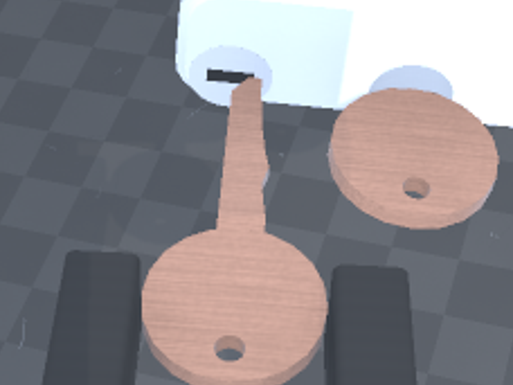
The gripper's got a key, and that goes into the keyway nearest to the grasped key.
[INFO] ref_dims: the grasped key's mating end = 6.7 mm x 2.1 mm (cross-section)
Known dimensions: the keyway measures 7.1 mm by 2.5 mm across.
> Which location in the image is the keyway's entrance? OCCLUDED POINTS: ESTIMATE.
x=230, y=76
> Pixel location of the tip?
x=255, y=82
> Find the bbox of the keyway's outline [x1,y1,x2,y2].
[206, 68, 254, 85]
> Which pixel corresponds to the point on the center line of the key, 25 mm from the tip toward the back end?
x=242, y=211
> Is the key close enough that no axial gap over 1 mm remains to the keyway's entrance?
yes
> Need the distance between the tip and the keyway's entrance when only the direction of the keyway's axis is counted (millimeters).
1
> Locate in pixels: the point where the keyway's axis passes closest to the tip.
x=230, y=79
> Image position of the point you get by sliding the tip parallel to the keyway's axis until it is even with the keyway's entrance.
x=255, y=80
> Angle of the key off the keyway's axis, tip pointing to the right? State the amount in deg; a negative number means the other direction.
1.4
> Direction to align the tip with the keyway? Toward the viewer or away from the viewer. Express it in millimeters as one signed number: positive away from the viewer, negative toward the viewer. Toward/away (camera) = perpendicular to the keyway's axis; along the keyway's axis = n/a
0
